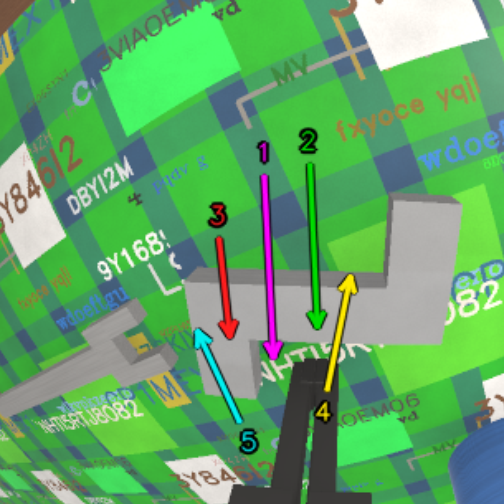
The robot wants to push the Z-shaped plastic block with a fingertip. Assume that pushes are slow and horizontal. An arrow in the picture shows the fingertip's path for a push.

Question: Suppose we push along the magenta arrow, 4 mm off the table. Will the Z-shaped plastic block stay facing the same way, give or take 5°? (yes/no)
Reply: no
